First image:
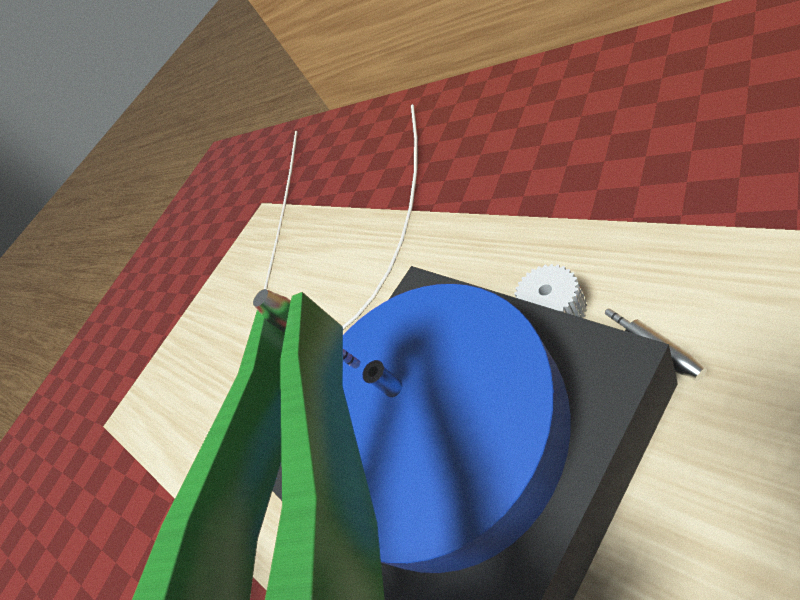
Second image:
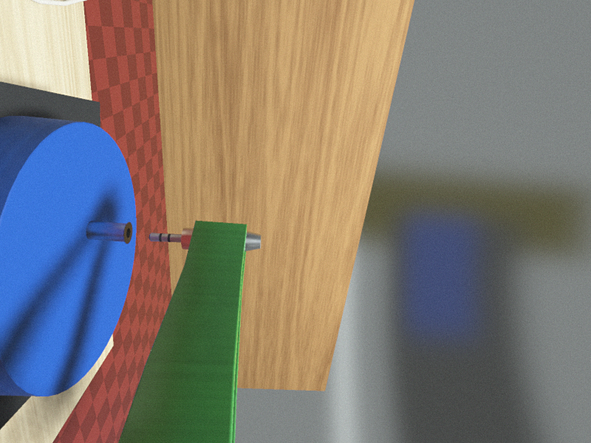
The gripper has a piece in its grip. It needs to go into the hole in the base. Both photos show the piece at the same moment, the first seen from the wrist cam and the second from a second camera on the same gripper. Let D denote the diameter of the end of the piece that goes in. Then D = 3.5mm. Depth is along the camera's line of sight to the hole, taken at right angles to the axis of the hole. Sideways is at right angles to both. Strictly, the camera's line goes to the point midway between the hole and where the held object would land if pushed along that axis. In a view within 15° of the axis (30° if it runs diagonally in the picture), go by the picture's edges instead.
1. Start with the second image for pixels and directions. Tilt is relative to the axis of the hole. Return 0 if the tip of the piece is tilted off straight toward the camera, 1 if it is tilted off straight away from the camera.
1
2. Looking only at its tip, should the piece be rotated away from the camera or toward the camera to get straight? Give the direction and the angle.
Toward the camera, 3°
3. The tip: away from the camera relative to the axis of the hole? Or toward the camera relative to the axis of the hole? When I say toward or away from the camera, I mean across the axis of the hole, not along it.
toward
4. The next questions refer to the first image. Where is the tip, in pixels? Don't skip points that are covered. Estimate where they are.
[357, 364]
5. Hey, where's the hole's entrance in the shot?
[373, 371]
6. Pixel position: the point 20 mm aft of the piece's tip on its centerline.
[320, 338]
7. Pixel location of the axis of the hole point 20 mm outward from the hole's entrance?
[341, 346]
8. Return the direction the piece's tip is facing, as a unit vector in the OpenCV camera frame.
[0.55, 0.51, 0.67]
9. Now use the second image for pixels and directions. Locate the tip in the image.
[150, 237]
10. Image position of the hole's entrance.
[128, 232]
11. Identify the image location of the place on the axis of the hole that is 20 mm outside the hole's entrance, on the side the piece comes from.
[177, 236]
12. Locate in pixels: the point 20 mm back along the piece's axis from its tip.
[198, 239]
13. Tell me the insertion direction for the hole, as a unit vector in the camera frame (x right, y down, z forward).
[-0.99, -0.08, -0.09]
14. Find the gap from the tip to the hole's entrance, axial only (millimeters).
9.4
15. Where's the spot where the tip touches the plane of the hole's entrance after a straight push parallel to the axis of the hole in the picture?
[126, 235]
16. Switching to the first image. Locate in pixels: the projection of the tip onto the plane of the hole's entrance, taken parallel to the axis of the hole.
[371, 375]
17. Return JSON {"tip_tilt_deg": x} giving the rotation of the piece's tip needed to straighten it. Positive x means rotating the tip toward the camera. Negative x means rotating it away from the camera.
{"tip_tilt_deg": -2}
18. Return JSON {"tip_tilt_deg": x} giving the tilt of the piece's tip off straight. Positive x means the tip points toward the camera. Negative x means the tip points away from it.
{"tip_tilt_deg": 2}
